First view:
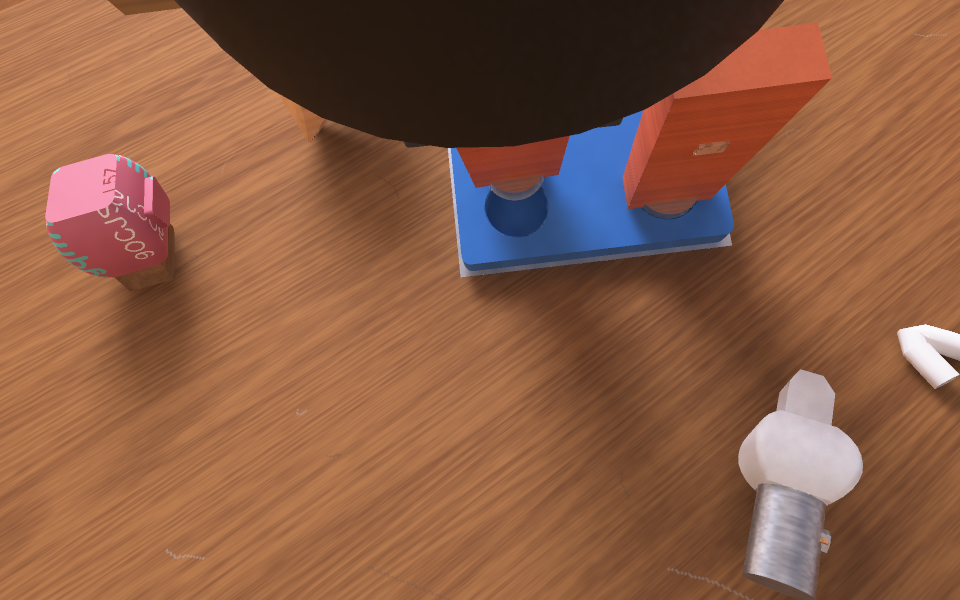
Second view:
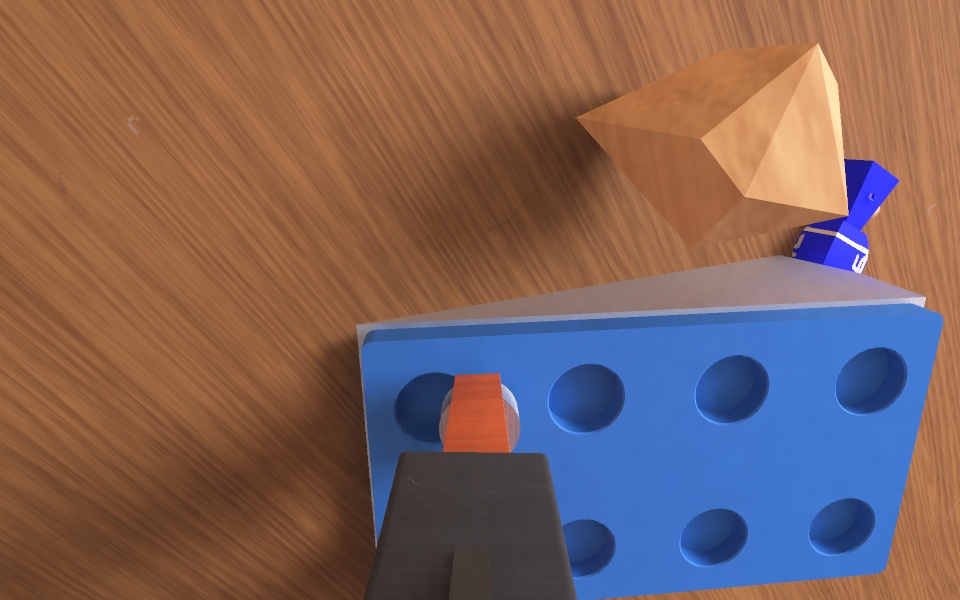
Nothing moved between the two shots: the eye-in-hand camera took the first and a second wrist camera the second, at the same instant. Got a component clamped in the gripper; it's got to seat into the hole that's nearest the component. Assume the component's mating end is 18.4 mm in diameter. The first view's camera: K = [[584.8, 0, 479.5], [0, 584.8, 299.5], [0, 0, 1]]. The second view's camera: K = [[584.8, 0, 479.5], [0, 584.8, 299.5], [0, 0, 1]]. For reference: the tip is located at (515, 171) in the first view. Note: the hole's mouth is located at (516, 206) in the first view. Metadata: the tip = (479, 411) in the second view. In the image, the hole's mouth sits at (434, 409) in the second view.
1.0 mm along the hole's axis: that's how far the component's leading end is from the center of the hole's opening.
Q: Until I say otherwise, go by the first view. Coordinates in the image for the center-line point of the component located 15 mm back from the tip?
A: (513, 154)
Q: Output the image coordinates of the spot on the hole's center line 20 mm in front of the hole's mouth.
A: (516, 180)
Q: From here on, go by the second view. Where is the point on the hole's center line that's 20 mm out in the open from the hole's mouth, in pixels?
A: (436, 455)
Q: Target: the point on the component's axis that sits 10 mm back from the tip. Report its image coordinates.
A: (479, 431)
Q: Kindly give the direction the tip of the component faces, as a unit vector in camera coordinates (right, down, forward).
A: [0.00, -0.27, 0.96]
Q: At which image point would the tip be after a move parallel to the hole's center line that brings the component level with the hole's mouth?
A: (479, 409)
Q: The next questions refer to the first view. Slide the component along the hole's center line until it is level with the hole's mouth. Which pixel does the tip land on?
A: (515, 172)
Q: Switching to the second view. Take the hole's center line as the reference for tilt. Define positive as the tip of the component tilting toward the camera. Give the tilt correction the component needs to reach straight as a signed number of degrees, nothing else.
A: 2
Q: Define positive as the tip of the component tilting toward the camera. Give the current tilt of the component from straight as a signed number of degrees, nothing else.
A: -2
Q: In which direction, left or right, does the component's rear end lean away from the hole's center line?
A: left
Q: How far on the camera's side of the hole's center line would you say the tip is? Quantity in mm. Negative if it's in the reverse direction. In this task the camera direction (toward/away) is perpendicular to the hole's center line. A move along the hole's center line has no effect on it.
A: -1.6
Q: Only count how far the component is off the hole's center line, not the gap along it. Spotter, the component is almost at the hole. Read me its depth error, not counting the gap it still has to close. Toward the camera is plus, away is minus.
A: -1.6 mm
